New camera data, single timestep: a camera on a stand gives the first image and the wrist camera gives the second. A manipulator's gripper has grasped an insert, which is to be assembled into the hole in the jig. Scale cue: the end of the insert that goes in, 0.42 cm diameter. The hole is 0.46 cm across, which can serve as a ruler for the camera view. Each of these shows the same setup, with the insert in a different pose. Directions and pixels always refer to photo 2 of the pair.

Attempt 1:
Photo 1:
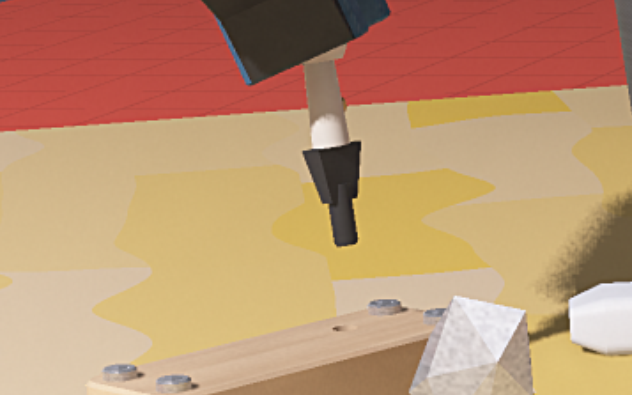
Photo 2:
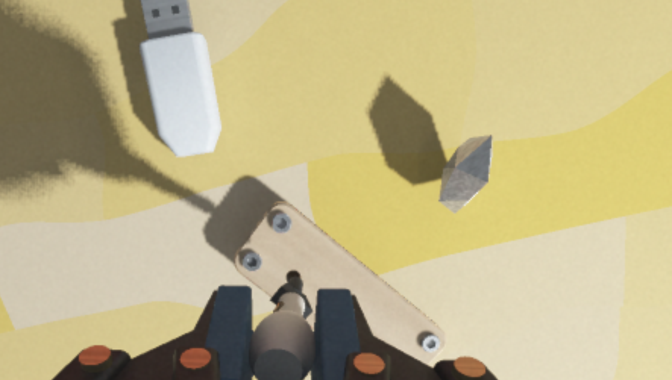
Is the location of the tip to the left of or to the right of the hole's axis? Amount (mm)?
0 mm

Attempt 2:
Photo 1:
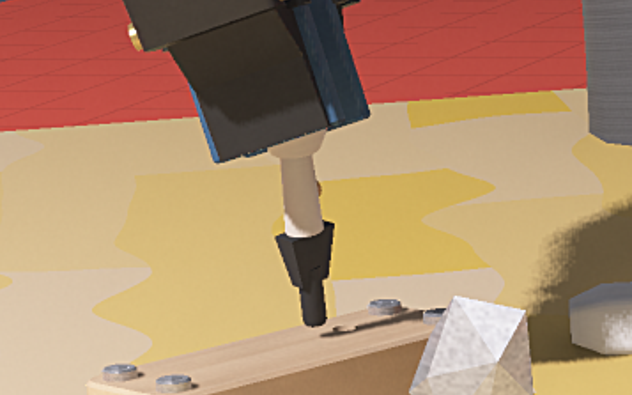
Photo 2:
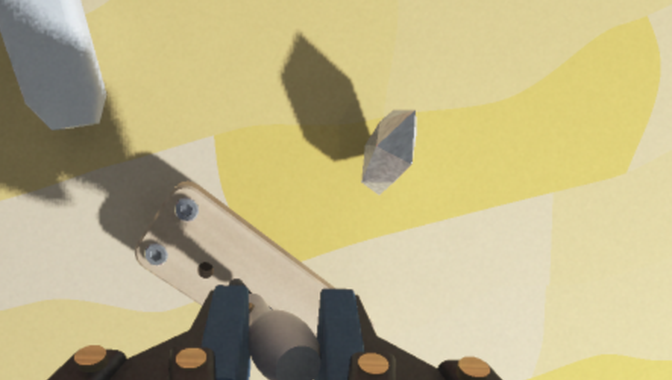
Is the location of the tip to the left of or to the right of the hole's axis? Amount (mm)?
right, 8 mm
